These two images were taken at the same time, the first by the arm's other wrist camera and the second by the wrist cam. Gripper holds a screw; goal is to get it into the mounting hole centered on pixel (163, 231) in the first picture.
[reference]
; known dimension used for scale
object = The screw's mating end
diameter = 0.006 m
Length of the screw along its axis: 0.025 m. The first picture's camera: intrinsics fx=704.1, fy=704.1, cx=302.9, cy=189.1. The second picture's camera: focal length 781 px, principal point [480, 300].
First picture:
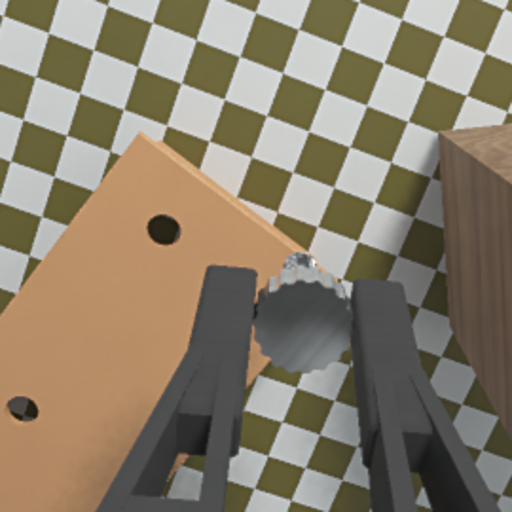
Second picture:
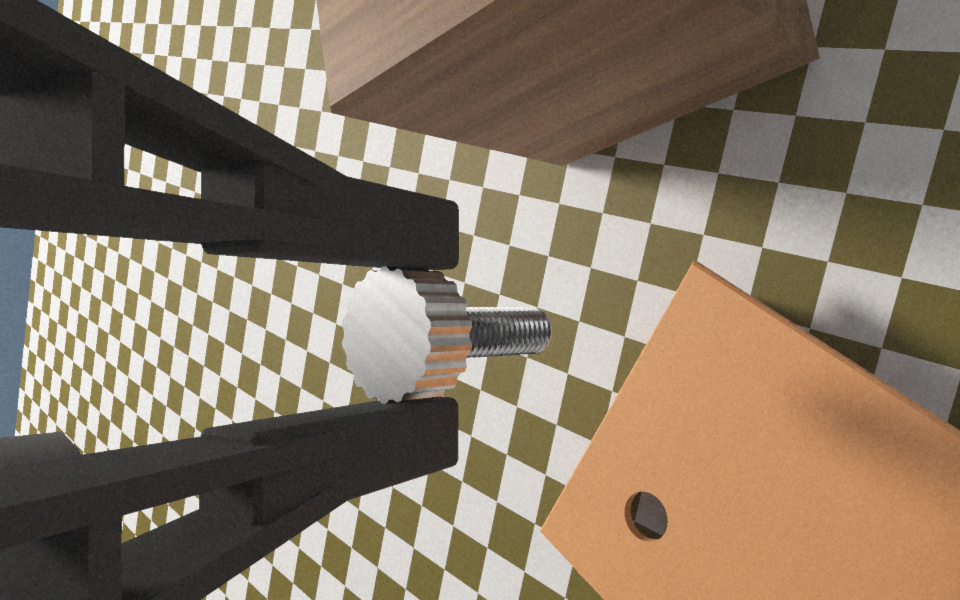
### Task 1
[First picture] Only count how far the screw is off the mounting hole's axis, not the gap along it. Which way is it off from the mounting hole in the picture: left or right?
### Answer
Right
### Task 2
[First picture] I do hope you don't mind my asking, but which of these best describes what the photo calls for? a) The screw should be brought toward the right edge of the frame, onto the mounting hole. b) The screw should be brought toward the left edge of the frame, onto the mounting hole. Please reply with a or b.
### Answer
b
